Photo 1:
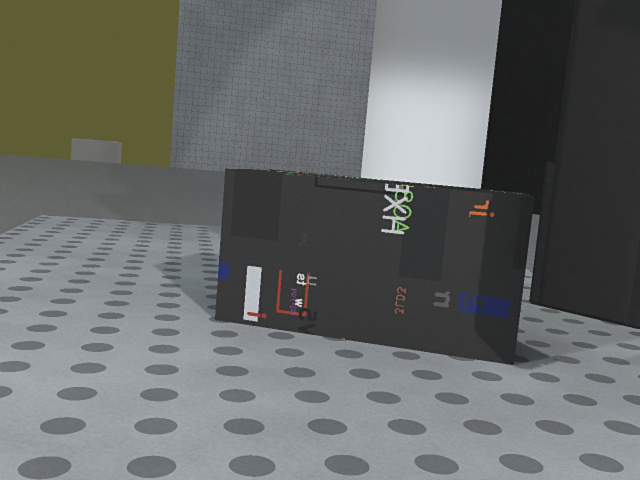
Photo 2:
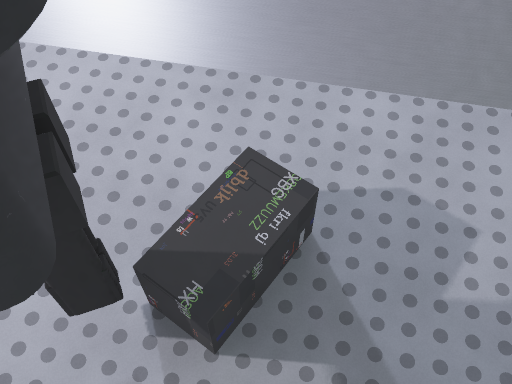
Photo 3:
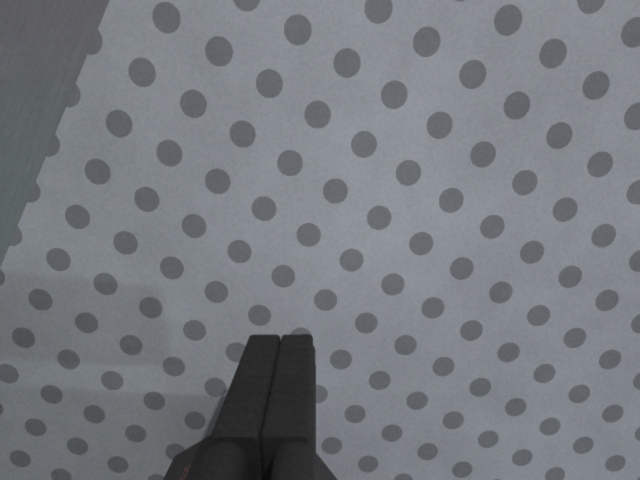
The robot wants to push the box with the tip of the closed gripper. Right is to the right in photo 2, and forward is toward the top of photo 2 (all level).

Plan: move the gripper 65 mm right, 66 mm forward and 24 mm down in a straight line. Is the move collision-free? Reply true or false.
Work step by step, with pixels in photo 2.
Path of the gripper's tip: (93, 292) to (234, 202)
Height above the table: 20 mm to -4 mm
After 27 mm, a finger hits the box at (157, 240).
Answer: false
